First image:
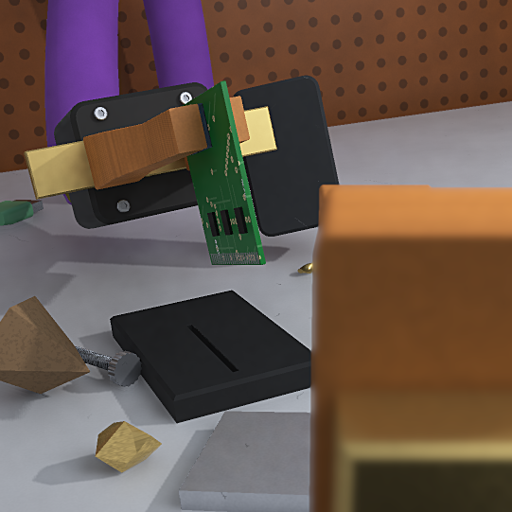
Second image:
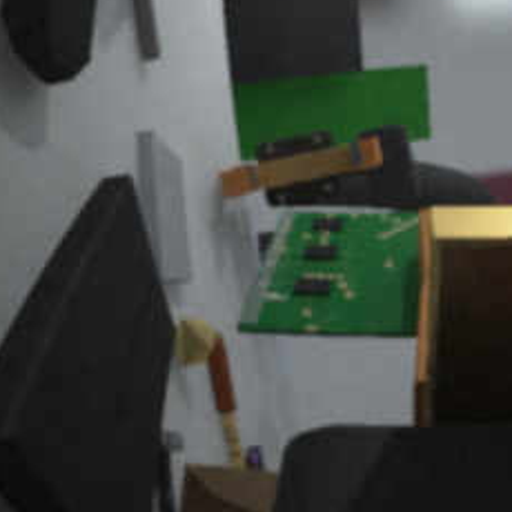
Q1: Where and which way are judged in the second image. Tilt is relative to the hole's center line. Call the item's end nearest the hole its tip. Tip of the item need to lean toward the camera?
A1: Yes

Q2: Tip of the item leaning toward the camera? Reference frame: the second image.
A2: No

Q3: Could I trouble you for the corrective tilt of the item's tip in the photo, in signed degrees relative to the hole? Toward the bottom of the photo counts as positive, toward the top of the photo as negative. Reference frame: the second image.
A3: +9.5°

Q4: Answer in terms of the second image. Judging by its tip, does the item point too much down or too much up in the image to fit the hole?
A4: up

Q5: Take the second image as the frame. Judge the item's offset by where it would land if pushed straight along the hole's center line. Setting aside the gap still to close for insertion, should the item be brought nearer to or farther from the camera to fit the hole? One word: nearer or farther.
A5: nearer

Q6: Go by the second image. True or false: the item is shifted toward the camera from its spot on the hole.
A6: False

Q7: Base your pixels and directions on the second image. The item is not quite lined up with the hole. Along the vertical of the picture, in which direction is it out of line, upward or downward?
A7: Upward

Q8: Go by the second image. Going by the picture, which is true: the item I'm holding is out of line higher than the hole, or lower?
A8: higher

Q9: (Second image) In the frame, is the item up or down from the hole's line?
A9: It's up from the line in the frame.
